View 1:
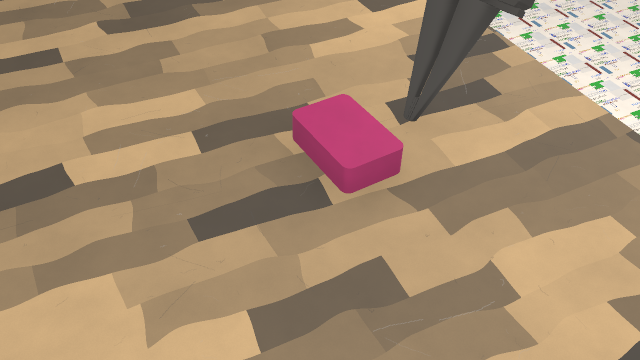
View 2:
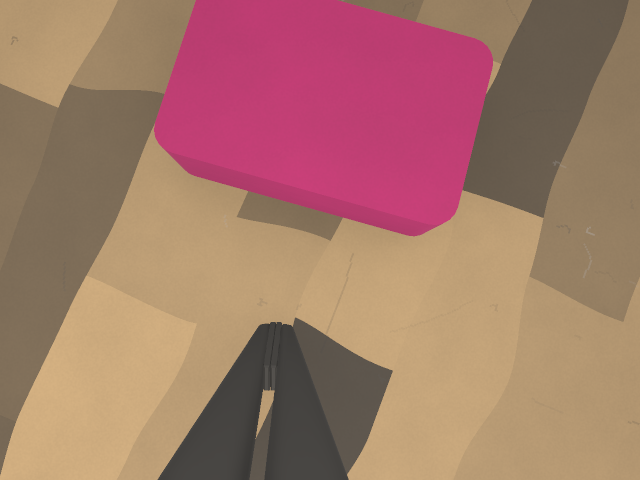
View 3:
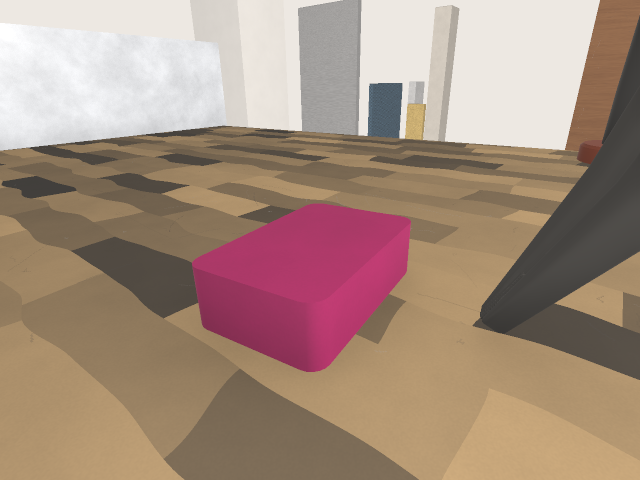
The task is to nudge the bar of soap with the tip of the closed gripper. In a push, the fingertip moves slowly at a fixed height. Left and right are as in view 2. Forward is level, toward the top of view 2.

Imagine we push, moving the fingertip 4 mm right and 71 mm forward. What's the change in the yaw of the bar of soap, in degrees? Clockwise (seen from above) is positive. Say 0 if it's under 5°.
14
